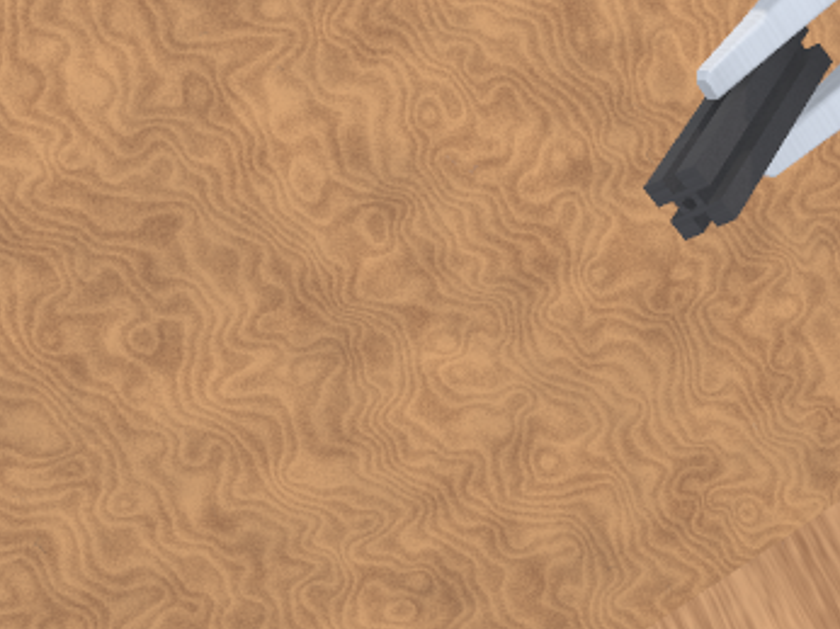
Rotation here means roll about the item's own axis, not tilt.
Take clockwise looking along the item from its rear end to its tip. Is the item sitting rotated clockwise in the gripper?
yes
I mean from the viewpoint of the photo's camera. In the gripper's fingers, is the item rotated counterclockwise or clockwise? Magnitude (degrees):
counterclockwise, 6°
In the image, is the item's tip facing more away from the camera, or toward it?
toward
